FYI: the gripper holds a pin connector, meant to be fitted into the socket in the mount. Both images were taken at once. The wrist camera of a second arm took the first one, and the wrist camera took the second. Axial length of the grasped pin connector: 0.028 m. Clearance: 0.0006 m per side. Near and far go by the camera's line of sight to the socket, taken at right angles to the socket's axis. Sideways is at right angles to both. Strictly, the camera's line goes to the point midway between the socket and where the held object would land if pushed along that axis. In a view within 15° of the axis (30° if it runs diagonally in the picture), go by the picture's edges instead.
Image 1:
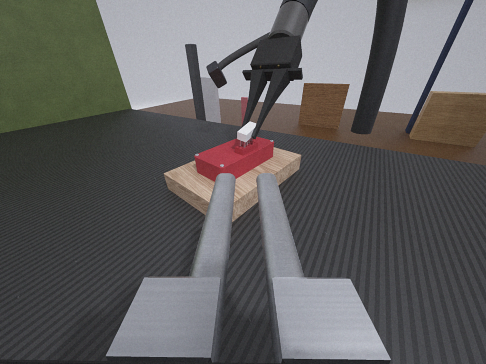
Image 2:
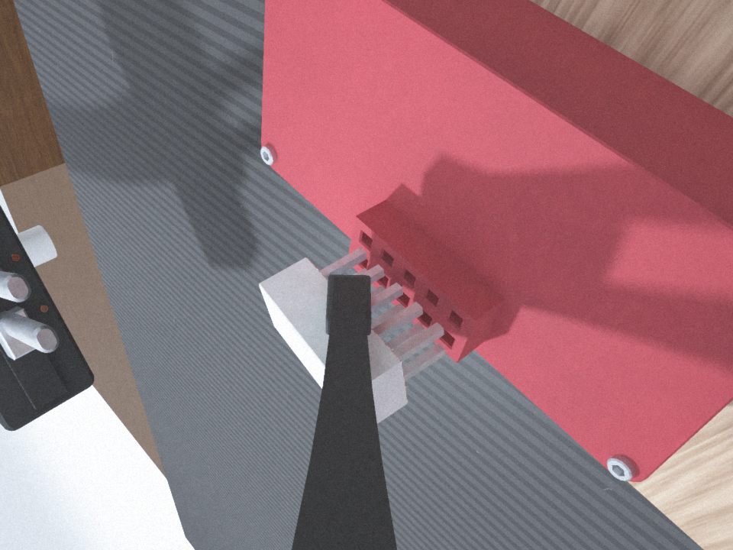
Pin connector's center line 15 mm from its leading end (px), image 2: (351, 329)
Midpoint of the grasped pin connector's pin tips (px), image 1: (247, 142)
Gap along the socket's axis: 4 mm

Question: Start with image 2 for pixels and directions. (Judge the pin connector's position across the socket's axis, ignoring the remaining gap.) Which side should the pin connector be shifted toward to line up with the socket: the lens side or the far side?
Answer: the far side
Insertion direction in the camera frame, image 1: [0.02, 0.84, 0.54]
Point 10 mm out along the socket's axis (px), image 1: (246, 139)

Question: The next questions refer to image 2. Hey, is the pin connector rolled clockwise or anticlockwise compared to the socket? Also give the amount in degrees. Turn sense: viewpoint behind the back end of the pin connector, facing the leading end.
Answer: 11° anticlockwise
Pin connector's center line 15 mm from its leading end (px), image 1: (247, 134)
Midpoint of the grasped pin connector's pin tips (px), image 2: (401, 298)
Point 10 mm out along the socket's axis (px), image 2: (377, 307)
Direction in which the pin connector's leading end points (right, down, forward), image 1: [-0.05, 0.69, 0.72]
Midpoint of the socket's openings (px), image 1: (246, 144)
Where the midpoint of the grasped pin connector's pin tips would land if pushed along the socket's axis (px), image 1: (247, 144)

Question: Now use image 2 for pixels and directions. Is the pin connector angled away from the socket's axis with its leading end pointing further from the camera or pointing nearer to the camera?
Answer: Nearer

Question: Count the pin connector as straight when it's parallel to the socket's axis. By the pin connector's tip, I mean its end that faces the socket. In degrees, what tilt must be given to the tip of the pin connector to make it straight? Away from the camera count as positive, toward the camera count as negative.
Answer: +14°
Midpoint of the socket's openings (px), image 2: (405, 288)
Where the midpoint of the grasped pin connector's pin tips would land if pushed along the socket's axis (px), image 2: (412, 291)
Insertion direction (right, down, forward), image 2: [0.73, -0.44, 0.53]

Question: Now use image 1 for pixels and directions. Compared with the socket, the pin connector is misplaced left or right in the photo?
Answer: Right

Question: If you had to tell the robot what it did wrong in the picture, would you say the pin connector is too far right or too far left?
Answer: I'd say it's too far right.
